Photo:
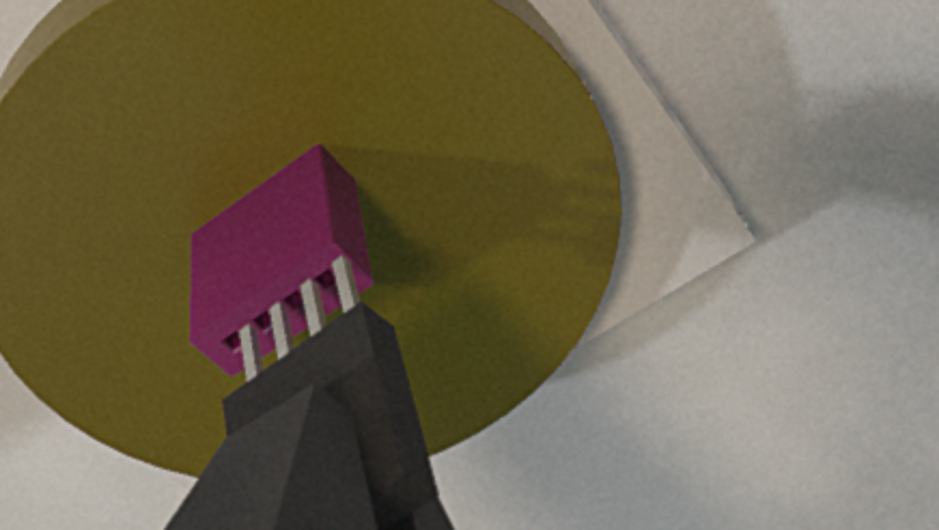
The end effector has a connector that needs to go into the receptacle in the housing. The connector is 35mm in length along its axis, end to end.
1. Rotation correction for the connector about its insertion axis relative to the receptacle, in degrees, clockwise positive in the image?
+3.0

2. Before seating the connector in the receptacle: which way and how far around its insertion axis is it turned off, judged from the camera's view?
counterclockwise 3.0°

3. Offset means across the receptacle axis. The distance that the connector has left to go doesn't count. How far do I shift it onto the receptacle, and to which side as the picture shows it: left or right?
1.8 mm to the left

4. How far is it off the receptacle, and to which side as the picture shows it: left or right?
1.8 mm to the right

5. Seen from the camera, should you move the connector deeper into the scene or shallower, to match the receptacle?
Deeper

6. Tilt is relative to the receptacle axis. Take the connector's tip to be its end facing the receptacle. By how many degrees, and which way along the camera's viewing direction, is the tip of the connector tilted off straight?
5.7° toward the camera

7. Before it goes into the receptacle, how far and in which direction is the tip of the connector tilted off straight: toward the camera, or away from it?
5.7° toward the camera

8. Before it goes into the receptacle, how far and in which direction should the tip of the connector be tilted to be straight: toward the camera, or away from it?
5.7° away from the camera

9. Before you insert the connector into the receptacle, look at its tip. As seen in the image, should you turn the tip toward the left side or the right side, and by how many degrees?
The right side, 4.1 degrees
